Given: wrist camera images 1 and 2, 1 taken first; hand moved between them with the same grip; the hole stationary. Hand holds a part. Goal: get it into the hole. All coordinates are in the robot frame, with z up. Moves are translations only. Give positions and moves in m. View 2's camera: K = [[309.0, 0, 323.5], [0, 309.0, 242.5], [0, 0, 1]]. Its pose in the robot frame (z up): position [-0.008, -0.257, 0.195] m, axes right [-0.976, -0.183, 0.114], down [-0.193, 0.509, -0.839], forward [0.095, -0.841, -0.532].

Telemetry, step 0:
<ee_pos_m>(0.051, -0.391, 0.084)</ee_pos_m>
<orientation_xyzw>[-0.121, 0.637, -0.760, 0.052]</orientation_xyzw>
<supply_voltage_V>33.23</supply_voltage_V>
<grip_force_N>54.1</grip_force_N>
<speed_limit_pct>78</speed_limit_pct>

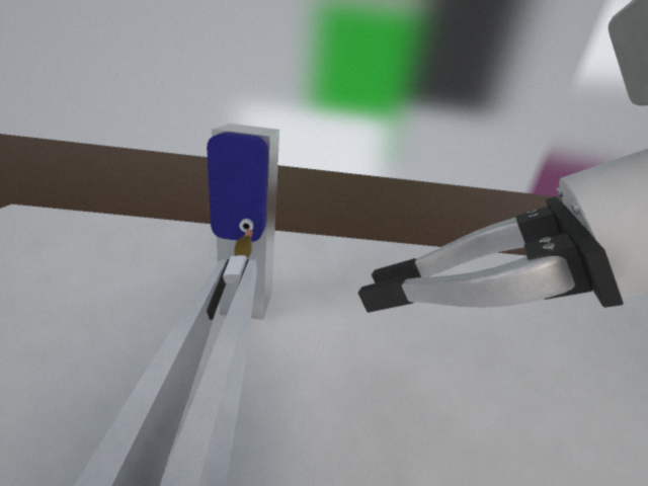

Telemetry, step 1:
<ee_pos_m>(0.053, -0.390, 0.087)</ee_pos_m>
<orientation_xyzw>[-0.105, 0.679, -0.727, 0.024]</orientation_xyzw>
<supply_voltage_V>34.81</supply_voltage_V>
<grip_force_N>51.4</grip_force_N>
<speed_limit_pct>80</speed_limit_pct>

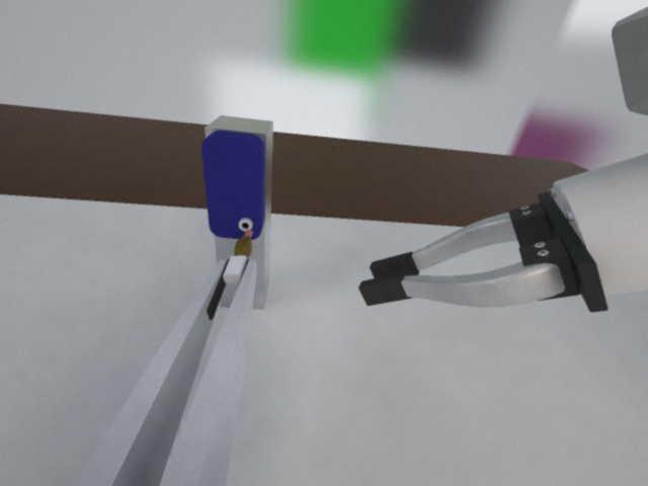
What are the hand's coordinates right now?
(0.053, -0.390, 0.087)

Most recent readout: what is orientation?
[-0.105, 0.679, -0.727, 0.024]
